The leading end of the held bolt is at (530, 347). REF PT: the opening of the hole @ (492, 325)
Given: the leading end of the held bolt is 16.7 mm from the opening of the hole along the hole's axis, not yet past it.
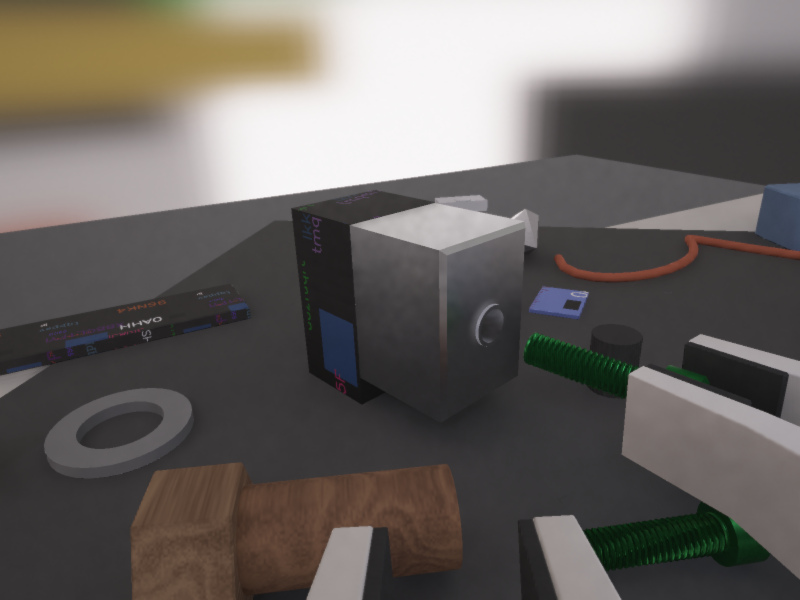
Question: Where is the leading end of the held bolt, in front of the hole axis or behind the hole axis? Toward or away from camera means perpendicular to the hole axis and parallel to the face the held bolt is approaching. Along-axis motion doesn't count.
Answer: In front
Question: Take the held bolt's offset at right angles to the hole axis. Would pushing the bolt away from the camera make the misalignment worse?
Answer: No
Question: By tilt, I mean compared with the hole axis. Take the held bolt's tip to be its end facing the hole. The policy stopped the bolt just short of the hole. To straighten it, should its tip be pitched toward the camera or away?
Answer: Its tip should be pitched away from the camera.
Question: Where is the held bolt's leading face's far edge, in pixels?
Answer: (536, 349)
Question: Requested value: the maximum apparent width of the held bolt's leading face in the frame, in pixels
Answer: 32
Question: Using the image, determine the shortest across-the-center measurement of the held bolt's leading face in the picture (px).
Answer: 12
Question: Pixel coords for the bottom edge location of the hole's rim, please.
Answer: (486, 342)
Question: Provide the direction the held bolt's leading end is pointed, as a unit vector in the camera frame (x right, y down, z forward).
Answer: [-0.78, -0.27, 0.57]
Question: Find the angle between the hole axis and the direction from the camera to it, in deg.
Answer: 56
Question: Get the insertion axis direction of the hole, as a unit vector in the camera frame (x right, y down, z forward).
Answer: [-0.68, -0.26, 0.68]
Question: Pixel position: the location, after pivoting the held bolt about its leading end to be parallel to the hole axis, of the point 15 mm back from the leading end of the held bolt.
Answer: (576, 365)
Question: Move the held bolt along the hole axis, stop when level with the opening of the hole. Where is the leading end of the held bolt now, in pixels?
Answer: (486, 330)
